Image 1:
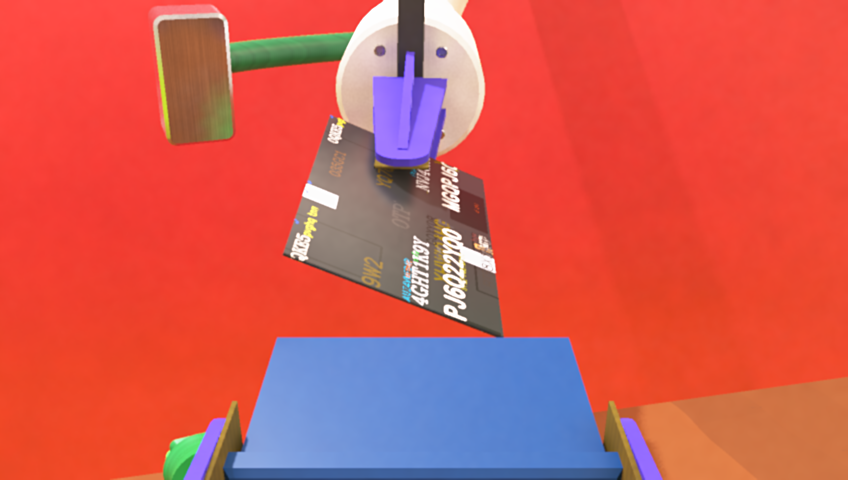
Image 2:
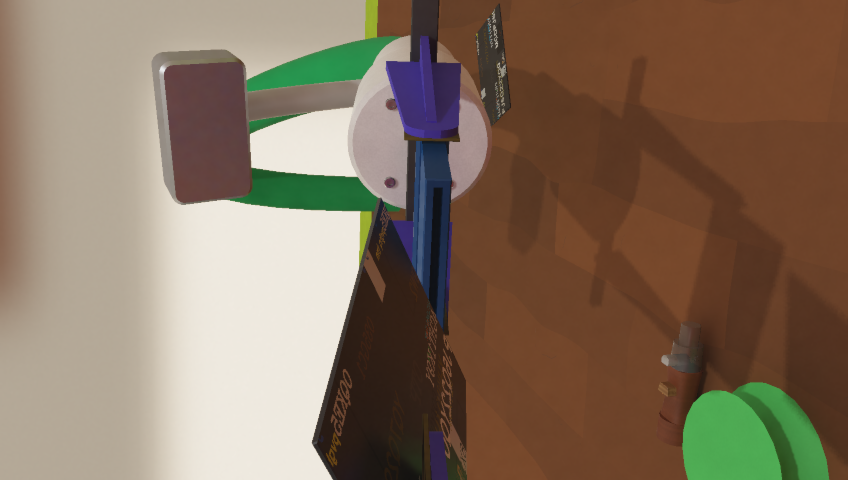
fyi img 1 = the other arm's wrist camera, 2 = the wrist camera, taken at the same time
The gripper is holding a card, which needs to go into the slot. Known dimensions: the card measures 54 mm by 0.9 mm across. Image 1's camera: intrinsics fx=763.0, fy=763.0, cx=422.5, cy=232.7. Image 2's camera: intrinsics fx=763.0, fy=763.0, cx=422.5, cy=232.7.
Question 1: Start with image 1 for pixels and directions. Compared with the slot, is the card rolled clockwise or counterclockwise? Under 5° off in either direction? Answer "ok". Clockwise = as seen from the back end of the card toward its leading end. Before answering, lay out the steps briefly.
Across its leading end, its midline runs from (288, 256) to (497, 336)
Matched to the slot, that would run from (282, 297) to (510, 298)
So it's rolled about 24° counterclockwise
Answer: counterclockwise
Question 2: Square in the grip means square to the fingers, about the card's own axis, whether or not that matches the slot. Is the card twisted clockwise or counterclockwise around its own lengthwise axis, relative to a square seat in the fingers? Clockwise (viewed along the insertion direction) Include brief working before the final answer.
Across its leading end, its midline runs from (288, 256) to (497, 336)
Square in the fingers, that would run from (282, 294) to (510, 300)
So it's rolled about 23° counterclockwise
Answer: counterclockwise
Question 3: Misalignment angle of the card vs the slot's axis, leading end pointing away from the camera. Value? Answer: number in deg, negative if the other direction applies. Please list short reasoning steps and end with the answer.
Leading end at (396, 297)
50 mm back along its center line: (403, 198)
If it were straight, that would be at (401, 209)
The difference has a component of 11.7 px towards the camera
At about 3.26 px/mm, that's 11.7 / 3.26 = 3.6 mm
Its back end leans asin(3.6 / 50) = 4° that way, so its leading end points away from the camera
Answer: +4
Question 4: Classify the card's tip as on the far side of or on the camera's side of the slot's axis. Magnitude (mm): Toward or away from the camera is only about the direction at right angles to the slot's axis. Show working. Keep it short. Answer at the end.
Image 1: leading end at (396, 297), slot at (423, 350)
Image 2: leading end at (424, 293), slot at (433, 285)
Let g be the gap along the axis, d the offset away from image 1's camera, and s the offset to the right in image 1
s ≈ -6.1 mm
In image 1 it looks 11.7 mm out along the axis: 0.56 g - 0.83 d - 0.03 s = 11.7
In image 2 it looks -2.5 mm across the axis (right is positive): 1.0 d - 0.08 s = -2.5
Solving: g = 16.1 mm, d = -3.0 mm
Answer: camera's side, 3.0 mm
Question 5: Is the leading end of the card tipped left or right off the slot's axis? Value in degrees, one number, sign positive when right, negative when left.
-1
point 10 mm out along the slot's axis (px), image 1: (423, 324)
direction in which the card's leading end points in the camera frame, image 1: [-0.01, 0.49, -0.87]
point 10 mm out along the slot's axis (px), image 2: (435, 303)
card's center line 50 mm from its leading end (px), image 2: (412, 424)
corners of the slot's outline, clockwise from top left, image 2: (433, 187), (443, 187), (433, 373), (425, 373)
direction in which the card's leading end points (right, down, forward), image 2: [0.05, -0.41, 0.91]
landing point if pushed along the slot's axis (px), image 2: (422, 264)
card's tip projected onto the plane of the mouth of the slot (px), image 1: (393, 337)
